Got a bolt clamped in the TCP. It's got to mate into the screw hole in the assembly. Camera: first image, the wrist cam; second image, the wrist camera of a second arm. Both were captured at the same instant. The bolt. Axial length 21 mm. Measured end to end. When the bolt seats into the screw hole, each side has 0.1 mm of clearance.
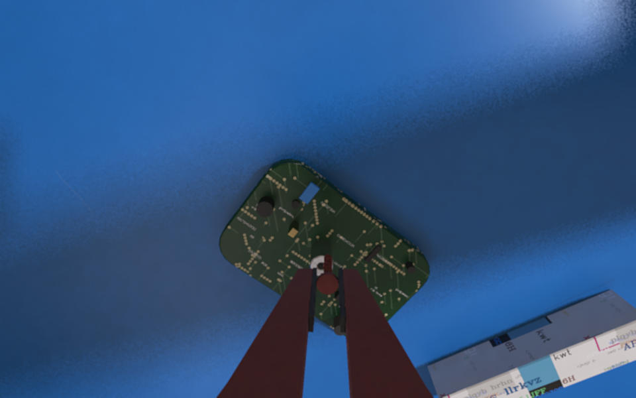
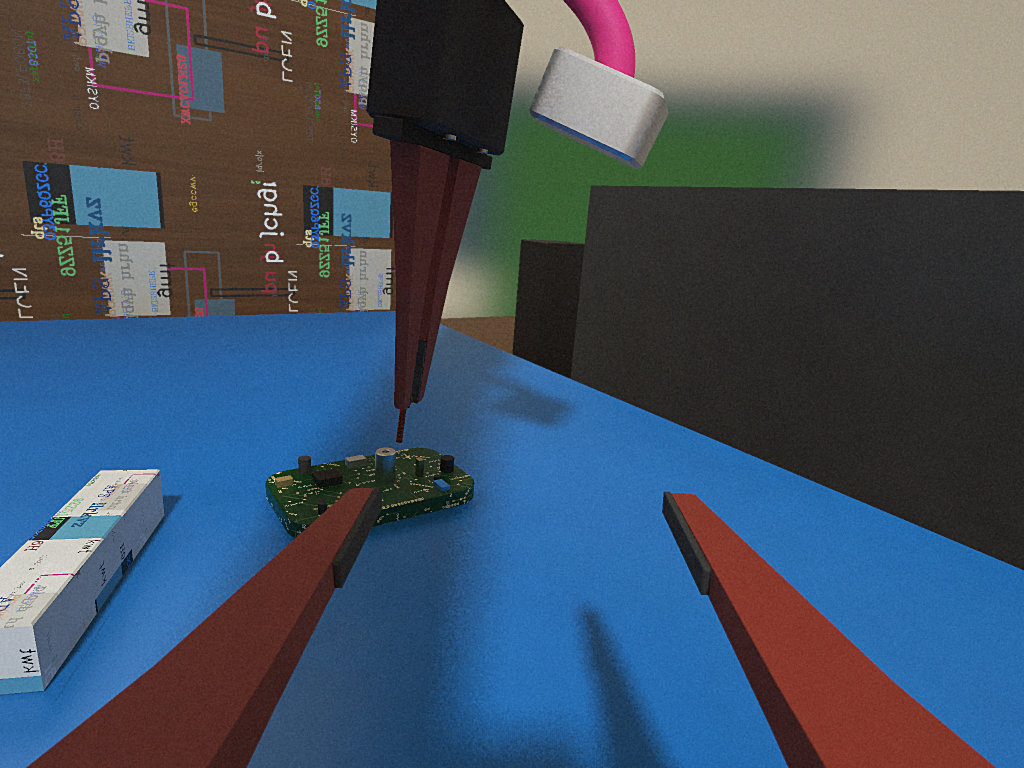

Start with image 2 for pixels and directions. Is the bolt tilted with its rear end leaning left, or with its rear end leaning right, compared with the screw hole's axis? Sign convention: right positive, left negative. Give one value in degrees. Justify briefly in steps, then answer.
Leading end at (399, 441)
10 mm back along its center line: (401, 421)
If it were straight, that would be at (399, 420)
The difference has a component of 2.2 px right
At about 2.3 px/mm, that's 2.2 / 2.3 = 1.0 mm
Its rear end leans asin(1.0 / 10) = 6° that way, so its leading end points left
So: 6
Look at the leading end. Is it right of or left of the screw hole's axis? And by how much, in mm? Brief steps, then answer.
Leading end at (399, 441), screw hole at (385, 451)
Gap along the axis ≈ 6.9 mm
Pushed straight in, it lands at (398, 456)
Its miss has a component of 13.1 px right
Scale that way ≈ 2.25 px/mm
Offset = 13.1 / 2.25 = 5.8 mm
So: 5.8 mm right
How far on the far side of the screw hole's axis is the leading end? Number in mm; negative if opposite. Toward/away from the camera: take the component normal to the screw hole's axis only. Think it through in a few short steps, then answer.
Image 2: leading end at (399, 441), screw hole at (385, 451)
Image 1: leading end at (327, 257), screw hole at (321, 266)
Let g be the gap along the axis, d the offset away from image 2's camera, and s the offset to the right in image 2
s ≈ 5.9 mm
In image 2 it looks 4.1 mm out along the axis: 0.92 g + 0.39 d = 4.1
In image 1 it looks 2.4 mm across the axis (right is positive): -0.89 d - 0.45 s = 2.4
Solving: g = 6.9 mm, d = -5.7 mm
So: -5.7
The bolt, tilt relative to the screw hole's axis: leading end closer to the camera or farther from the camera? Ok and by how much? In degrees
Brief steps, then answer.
If it were straight, the bolt would be seen about 68° from end-on
It's seen about 67° from end-on
Its rear end leans 68 - 67 = 1° closer to the camera, so its leading end points farther from the camera
So: 1° farther
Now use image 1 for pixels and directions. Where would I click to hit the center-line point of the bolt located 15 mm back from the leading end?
(327, 275)
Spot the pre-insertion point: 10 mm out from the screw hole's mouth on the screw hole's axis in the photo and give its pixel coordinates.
(321, 280)
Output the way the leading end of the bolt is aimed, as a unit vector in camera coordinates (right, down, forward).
[0.02, -0.26, 0.96]
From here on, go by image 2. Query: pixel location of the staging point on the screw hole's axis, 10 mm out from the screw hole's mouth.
(386, 430)
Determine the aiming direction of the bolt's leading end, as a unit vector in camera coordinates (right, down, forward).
[-0.17, 0.95, 0.27]
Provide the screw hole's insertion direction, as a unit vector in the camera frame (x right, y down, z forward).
[-0.07, 0.96, 0.27]
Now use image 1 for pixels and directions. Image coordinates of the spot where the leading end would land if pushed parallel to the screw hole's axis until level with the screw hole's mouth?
(327, 249)
